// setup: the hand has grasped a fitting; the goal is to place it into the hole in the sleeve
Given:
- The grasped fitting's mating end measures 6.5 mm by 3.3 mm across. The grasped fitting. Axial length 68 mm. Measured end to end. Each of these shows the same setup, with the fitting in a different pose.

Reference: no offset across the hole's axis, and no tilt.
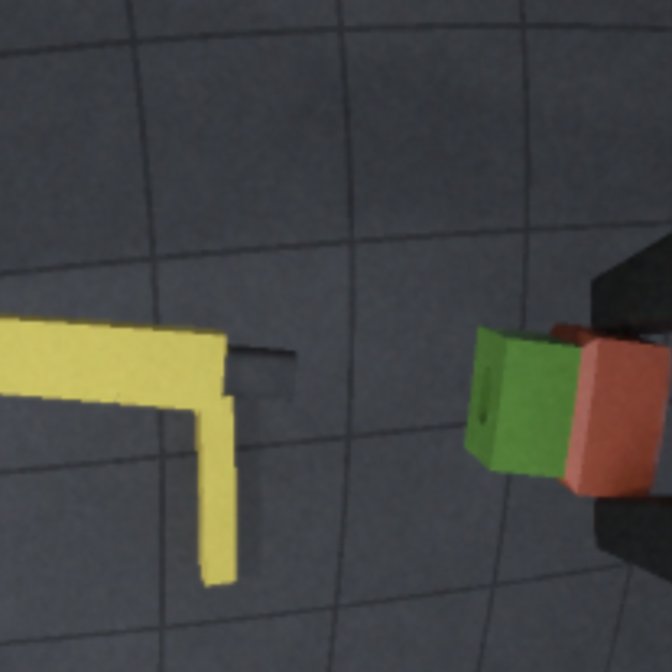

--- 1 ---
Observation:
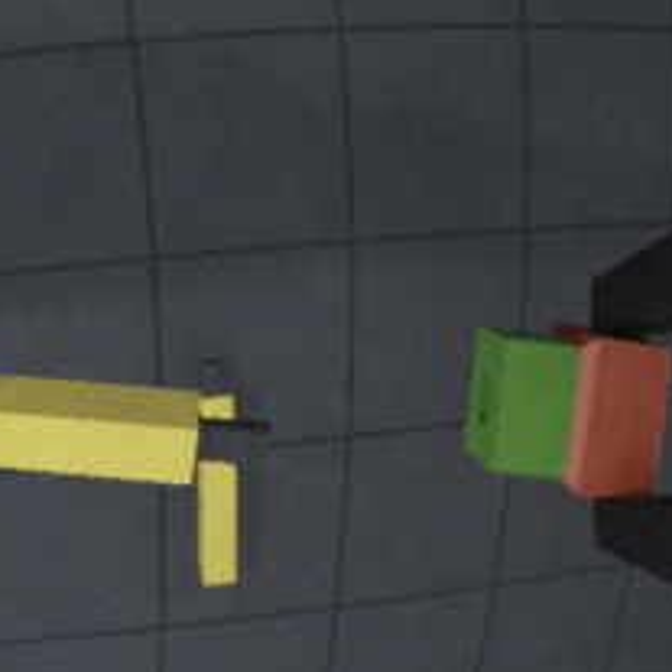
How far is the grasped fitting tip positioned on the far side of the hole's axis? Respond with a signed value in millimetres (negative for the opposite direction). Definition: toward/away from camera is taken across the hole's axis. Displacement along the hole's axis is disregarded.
0.8

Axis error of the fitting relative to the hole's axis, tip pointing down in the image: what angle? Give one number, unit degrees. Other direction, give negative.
0.0

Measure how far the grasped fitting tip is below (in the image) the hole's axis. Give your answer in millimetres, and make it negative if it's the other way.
8.8
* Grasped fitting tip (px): [267, 445]

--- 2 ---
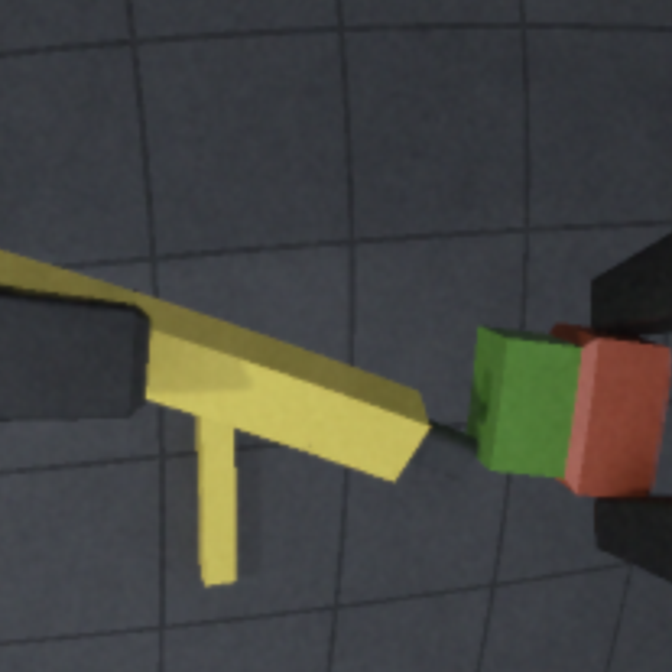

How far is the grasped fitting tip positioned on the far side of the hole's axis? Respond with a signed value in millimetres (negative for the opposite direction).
2.0

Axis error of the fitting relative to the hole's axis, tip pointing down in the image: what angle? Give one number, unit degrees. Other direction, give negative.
12.4

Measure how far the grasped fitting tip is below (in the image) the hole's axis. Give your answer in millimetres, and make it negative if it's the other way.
8.1
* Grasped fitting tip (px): [466, 458]
